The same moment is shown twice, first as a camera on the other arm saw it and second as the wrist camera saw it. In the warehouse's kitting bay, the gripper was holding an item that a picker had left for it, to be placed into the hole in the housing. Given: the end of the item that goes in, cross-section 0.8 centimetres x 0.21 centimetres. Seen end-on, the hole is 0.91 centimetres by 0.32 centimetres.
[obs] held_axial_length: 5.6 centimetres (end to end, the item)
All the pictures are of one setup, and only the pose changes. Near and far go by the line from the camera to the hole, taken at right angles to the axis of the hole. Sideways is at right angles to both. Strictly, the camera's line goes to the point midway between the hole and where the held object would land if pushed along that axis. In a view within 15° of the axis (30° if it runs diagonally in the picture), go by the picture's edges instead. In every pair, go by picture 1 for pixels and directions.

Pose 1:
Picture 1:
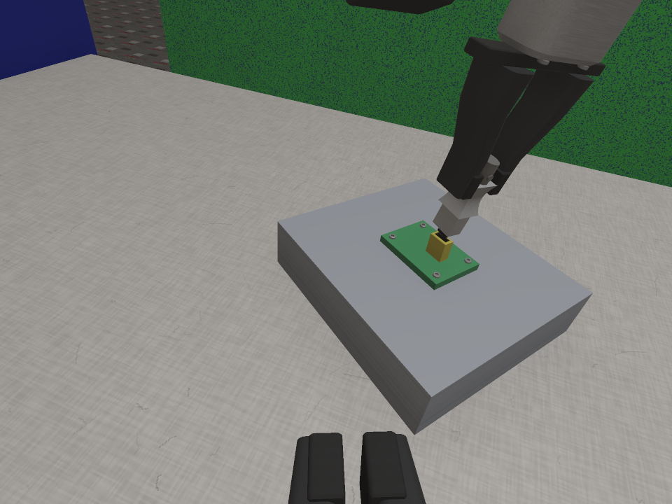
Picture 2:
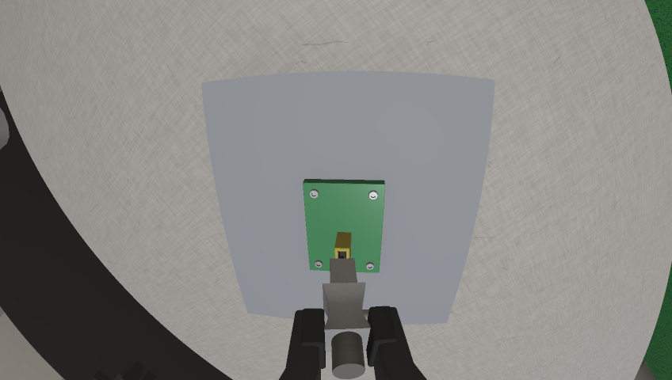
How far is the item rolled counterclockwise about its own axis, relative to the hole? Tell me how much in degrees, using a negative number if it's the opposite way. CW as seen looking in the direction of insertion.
-2

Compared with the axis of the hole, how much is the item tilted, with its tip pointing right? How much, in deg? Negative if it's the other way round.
-11

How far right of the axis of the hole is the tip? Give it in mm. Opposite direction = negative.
-0.5

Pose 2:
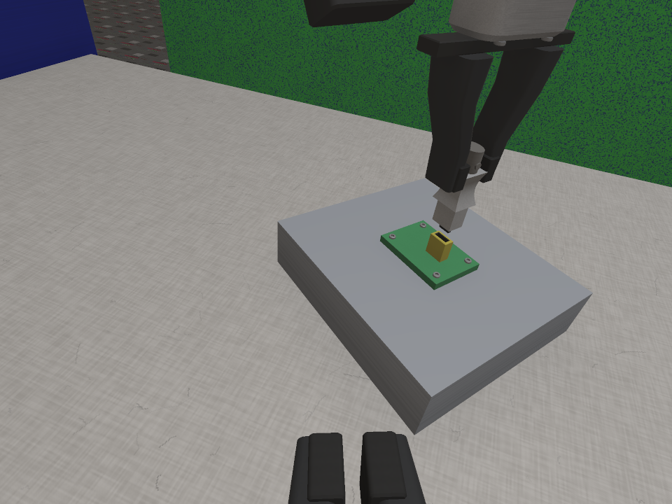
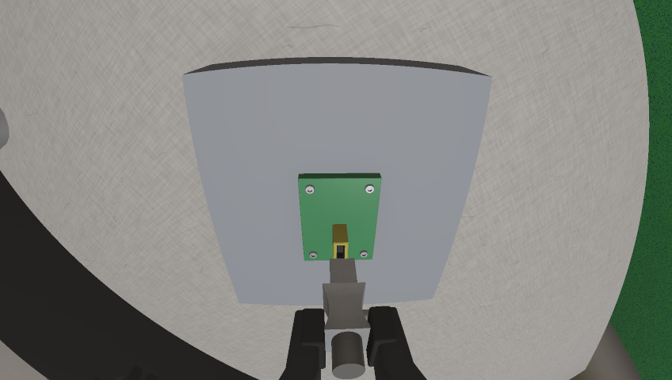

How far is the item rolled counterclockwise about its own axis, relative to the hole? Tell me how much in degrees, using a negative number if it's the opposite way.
0

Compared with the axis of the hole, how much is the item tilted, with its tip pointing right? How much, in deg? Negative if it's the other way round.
0

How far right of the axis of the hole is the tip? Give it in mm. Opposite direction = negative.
0.0

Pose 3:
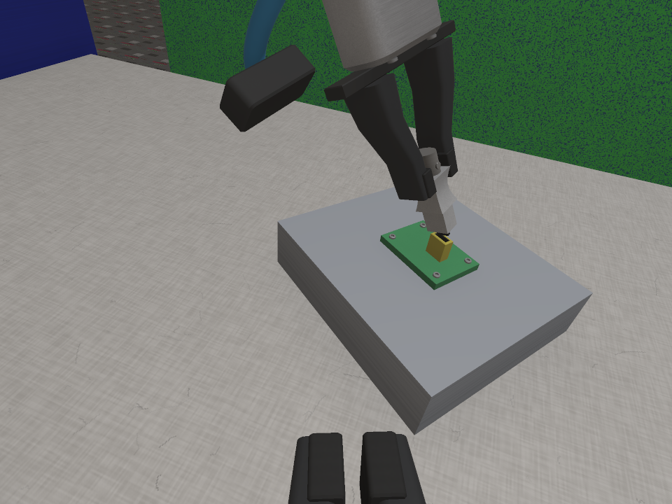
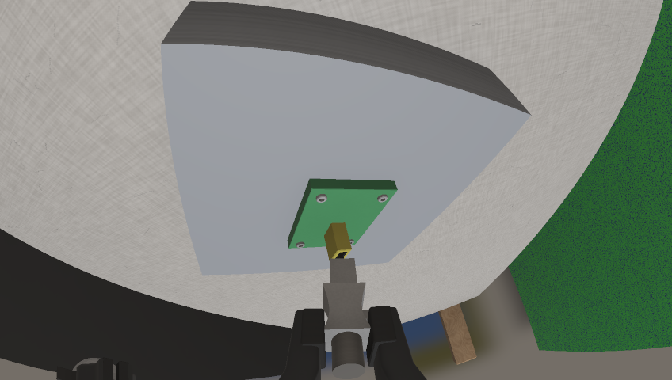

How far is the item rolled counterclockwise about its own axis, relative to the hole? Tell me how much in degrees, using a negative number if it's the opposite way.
+14

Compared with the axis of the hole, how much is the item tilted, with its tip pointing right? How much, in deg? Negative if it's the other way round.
+26

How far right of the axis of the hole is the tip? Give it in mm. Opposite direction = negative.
+0.4

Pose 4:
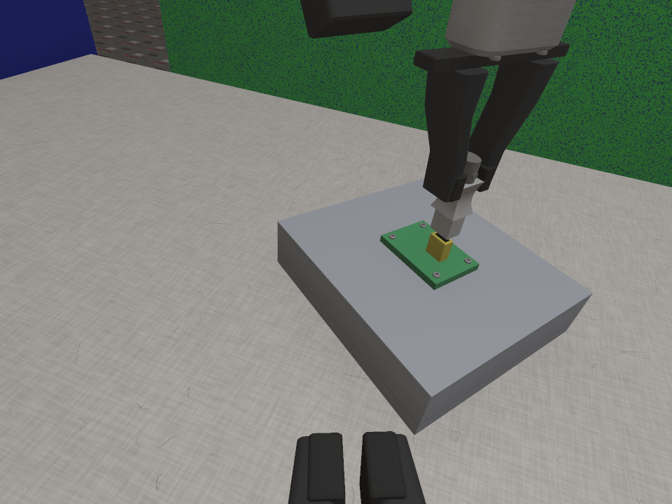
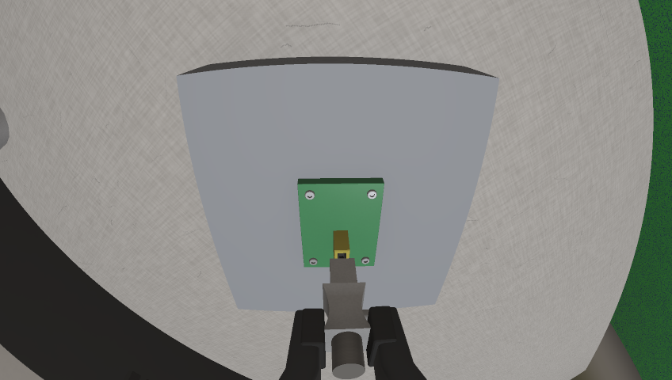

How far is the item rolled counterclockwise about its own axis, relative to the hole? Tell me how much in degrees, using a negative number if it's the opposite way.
0

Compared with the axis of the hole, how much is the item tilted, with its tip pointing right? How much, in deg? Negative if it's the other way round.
0

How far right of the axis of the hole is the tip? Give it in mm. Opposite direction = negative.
+0.2
